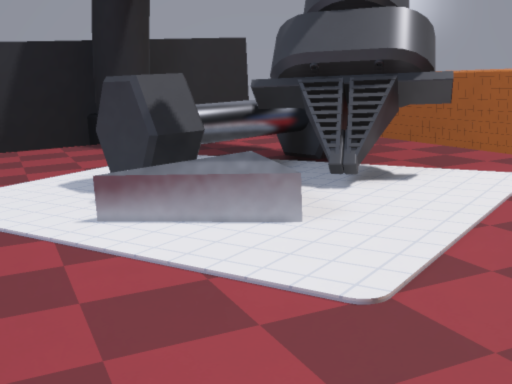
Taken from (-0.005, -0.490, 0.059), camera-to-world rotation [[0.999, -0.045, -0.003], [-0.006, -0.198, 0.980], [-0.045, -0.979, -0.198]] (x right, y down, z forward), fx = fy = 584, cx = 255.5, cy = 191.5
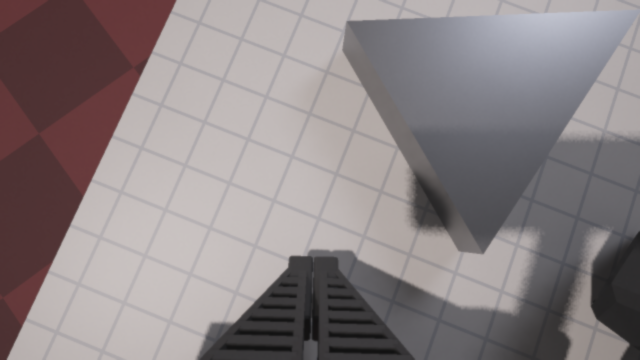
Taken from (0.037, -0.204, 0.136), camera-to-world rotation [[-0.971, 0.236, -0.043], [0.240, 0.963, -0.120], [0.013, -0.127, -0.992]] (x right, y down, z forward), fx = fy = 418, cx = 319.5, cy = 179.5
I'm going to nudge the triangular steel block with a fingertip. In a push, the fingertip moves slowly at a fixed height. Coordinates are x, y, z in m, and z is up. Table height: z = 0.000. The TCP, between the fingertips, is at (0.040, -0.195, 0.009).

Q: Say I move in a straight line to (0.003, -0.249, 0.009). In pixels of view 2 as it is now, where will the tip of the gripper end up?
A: (385, 71)

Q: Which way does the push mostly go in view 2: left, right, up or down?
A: up

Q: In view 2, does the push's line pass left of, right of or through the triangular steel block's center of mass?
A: Left of it

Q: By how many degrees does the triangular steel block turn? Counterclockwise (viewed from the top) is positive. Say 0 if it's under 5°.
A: -18

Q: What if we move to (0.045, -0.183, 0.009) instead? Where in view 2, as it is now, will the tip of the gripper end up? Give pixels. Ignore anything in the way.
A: (306, 310)

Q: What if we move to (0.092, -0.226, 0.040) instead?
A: (55, 200)
